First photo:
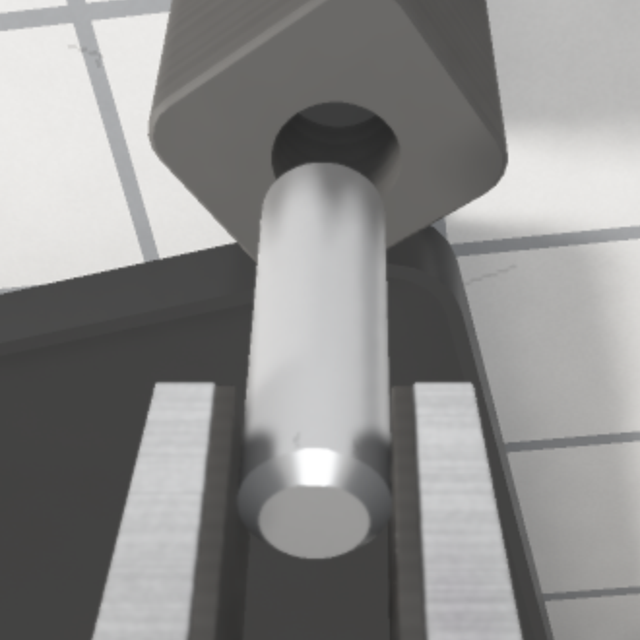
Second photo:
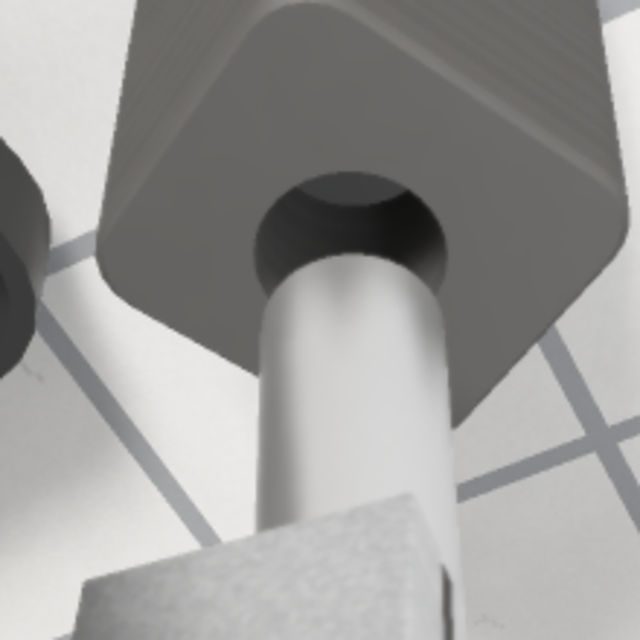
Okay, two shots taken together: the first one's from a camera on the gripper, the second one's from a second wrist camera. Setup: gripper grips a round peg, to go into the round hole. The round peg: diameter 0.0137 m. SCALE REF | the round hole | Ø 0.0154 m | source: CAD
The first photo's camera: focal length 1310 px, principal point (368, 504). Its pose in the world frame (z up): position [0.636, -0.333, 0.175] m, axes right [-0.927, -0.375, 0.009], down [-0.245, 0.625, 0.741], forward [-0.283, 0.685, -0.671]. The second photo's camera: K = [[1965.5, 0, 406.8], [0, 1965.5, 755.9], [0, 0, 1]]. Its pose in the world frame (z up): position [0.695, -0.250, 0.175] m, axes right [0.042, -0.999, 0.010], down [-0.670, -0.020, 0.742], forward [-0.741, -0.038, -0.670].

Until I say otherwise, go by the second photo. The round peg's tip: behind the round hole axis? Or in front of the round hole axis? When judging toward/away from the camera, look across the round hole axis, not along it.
In front
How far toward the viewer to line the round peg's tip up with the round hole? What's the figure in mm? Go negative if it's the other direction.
-2
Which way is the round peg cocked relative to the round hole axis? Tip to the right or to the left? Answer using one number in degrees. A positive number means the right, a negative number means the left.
-1.1
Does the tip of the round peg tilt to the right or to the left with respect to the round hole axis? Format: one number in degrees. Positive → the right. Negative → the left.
-1.1
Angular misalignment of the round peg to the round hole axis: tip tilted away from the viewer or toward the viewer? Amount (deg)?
Away, 0.6°
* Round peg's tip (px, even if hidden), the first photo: (323, 205)
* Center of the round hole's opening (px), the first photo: (336, 160)
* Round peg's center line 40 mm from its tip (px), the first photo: (316, 455)
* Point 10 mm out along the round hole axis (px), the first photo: (335, 210)
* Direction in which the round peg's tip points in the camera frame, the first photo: [-0.01, -0.73, 0.69]
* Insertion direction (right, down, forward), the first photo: [-0.01, -0.74, 0.67]
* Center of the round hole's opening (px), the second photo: (350, 258)
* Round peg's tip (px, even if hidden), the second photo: (352, 318)
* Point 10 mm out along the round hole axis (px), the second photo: (349, 333)
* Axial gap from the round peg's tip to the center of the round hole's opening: 10 mm
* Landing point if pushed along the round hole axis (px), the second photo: (353, 241)
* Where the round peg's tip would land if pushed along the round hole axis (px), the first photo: (325, 154)
